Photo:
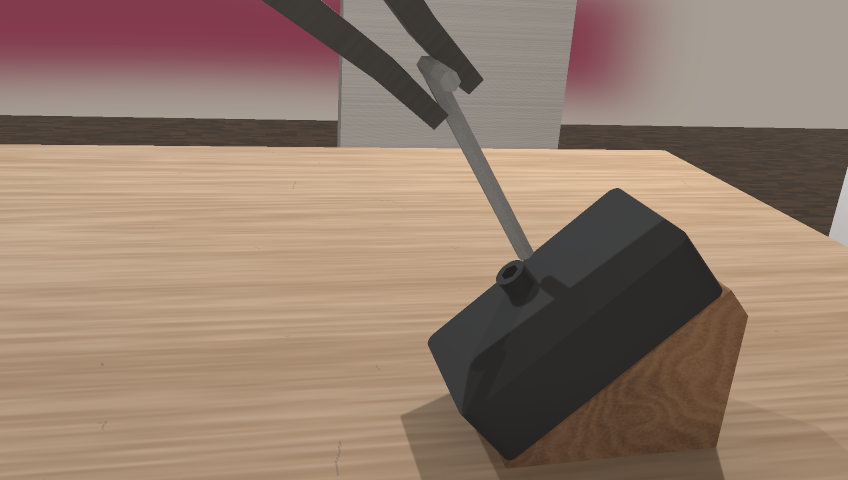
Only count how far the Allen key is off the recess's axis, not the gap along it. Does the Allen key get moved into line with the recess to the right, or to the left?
left
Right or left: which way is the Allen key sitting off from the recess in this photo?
right
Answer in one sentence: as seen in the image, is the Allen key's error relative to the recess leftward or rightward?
Its error is rightward.
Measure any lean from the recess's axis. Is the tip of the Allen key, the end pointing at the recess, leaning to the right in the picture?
No
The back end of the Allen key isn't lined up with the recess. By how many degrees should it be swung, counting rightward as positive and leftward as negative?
-9.9°
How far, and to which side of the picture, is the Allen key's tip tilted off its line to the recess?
9.9° to the left
